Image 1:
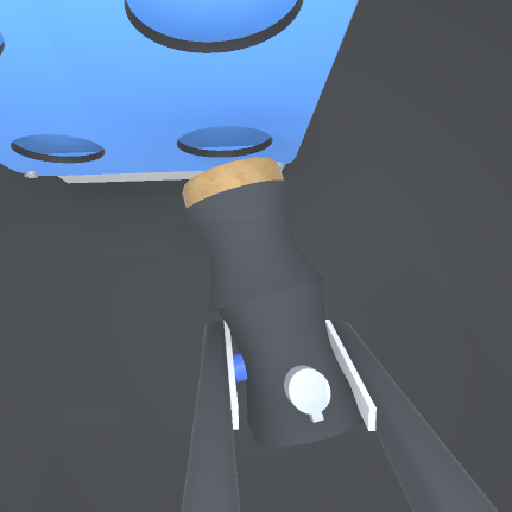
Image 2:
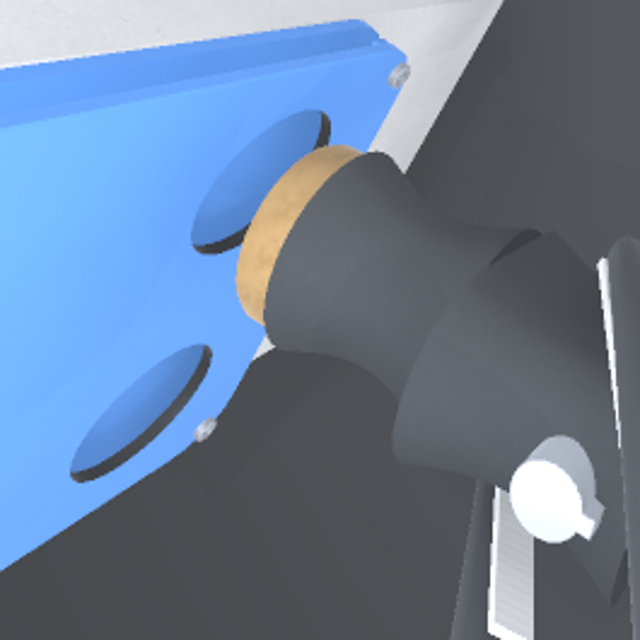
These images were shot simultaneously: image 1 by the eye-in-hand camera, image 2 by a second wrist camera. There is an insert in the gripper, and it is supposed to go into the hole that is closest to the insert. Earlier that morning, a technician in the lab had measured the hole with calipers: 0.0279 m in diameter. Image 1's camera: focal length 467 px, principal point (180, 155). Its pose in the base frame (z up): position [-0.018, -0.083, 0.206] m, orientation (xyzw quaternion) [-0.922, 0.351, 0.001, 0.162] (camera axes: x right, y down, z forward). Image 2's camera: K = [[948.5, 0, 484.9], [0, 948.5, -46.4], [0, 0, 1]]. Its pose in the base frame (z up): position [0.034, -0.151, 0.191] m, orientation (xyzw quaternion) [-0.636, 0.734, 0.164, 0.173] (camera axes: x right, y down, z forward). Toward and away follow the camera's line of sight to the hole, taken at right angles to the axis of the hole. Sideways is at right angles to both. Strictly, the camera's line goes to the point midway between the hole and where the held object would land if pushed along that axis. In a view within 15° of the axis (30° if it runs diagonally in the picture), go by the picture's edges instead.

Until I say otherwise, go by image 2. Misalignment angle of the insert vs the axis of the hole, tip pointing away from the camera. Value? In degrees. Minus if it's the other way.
8.9
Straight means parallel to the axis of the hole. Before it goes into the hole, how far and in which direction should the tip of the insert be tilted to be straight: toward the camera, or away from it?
8.9° toward the camera
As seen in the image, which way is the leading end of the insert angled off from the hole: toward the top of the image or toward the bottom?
bottom
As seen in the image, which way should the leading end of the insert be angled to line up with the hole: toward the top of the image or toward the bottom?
top
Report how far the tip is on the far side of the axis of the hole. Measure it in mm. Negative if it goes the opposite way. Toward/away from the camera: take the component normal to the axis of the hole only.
-3.7
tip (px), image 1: (229, 176)
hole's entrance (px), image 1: (224, 143)
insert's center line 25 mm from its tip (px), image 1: (256, 265)
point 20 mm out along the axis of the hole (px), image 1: (226, 211)
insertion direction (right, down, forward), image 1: [0.00, -0.95, 0.30]
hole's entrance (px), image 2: (265, 182)
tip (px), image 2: (300, 228)
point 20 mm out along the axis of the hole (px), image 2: (355, 267)
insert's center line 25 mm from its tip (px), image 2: (439, 308)
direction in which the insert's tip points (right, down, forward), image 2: [-0.84, -0.31, 0.44]
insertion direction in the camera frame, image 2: [-0.75, -0.54, 0.38]
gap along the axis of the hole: 10.9 mm
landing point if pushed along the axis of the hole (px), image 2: (252, 182)
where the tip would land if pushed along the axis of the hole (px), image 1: (227, 139)
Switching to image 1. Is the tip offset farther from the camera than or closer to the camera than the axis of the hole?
closer
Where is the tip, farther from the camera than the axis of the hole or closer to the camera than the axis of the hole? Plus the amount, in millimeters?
3.7 mm closer
